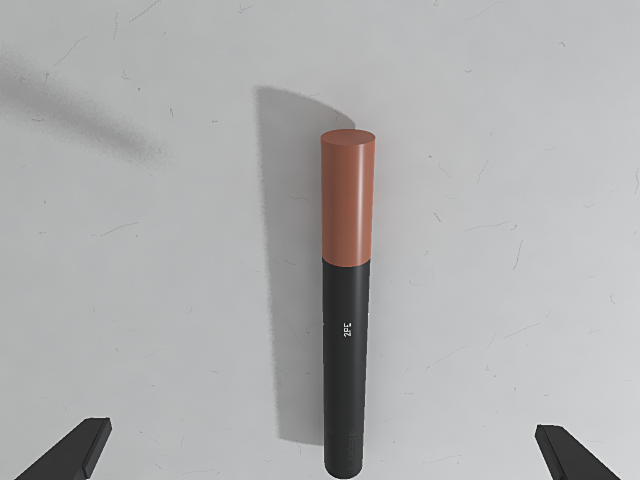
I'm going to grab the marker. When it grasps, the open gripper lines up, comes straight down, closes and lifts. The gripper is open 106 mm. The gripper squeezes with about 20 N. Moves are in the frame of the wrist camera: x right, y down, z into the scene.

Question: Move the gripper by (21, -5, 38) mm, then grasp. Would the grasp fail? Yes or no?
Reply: Yes

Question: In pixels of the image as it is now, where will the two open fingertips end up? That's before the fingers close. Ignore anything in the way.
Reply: (221, 366) and (552, 371)
